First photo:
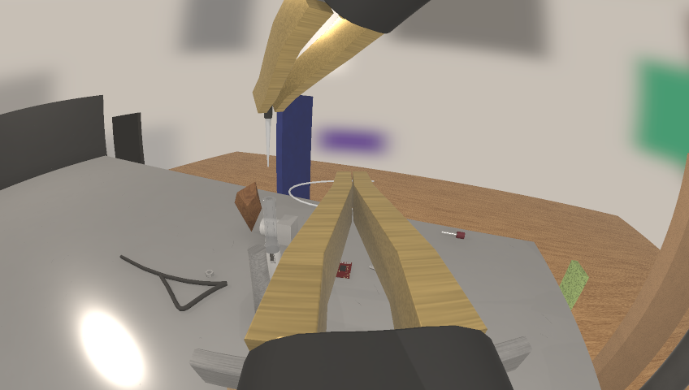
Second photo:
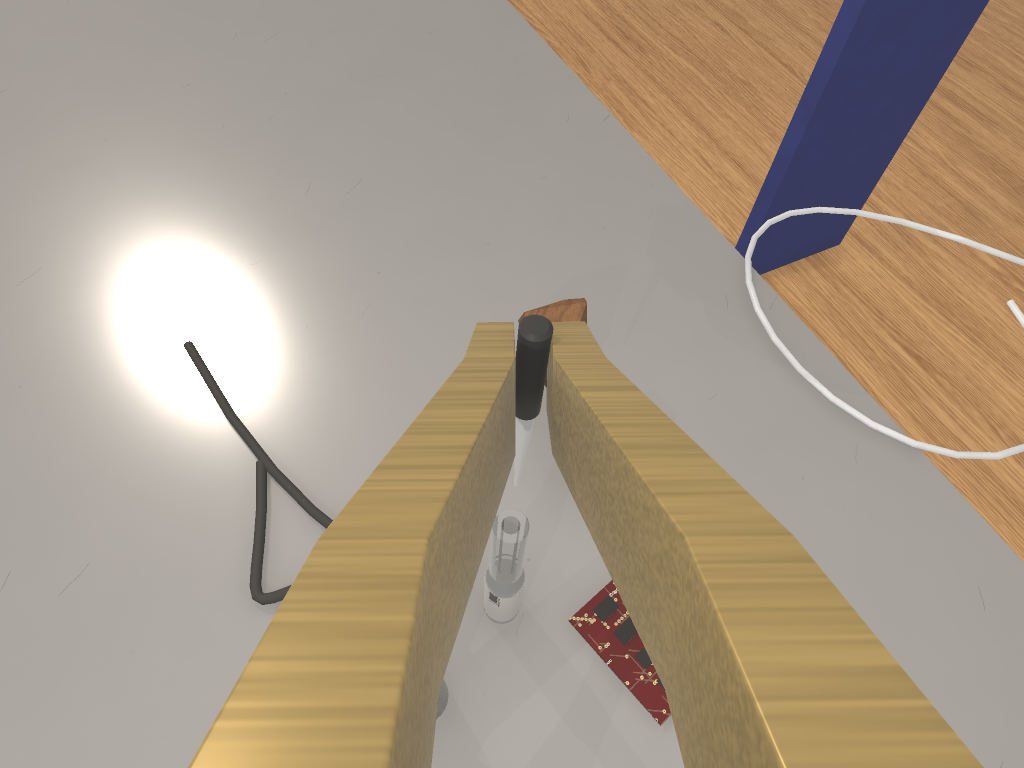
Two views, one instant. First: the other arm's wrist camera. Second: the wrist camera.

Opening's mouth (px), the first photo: (269, 198)
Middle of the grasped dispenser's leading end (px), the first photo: (268, 166)
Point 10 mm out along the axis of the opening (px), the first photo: (268, 189)
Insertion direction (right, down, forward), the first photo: [-0.06, 0.94, 0.33]
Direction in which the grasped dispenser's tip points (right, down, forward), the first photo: [-0.06, 0.94, 0.33]
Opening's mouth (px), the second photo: (510, 525)
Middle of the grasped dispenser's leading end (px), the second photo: (516, 485)
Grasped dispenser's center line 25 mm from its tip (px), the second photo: (520, 448)
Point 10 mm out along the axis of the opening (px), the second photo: (512, 514)
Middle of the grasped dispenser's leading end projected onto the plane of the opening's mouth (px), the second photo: (511, 524)
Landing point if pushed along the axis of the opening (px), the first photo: (269, 198)
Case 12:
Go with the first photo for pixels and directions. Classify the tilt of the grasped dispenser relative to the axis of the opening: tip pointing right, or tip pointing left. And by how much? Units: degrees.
0.2 deg left
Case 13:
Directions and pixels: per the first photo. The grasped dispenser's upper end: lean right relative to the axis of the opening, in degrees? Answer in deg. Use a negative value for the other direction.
0.2
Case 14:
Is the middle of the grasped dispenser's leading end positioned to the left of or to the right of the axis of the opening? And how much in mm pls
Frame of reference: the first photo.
0 mm
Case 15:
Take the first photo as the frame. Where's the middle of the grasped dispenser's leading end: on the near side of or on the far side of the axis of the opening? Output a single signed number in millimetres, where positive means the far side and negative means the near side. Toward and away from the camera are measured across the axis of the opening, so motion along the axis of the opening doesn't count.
0
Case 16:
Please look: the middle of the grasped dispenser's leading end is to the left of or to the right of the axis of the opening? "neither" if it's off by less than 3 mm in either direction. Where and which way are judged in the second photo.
neither
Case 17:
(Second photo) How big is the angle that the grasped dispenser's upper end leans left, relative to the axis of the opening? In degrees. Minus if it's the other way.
-0.2
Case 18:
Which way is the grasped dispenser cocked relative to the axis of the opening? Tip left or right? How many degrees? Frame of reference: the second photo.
0.2 deg left
